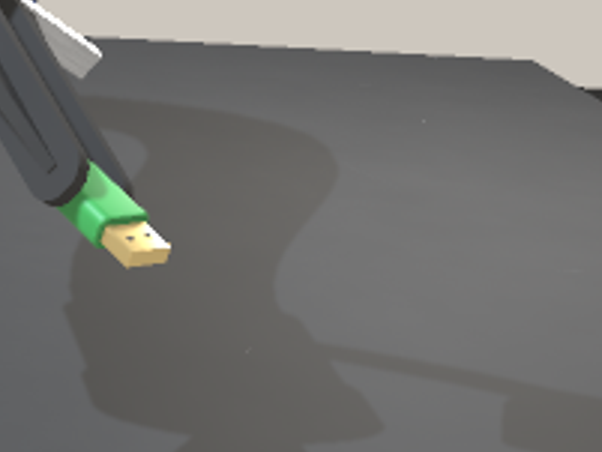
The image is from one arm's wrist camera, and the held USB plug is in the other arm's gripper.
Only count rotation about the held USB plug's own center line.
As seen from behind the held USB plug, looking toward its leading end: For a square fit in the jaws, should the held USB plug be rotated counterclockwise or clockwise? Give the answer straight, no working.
counterclockwise
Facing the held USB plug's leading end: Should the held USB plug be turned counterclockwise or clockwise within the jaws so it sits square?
clockwise
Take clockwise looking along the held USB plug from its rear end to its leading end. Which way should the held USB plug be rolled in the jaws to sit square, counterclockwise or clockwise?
counterclockwise
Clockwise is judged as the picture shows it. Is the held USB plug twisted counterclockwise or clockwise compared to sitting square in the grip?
counterclockwise
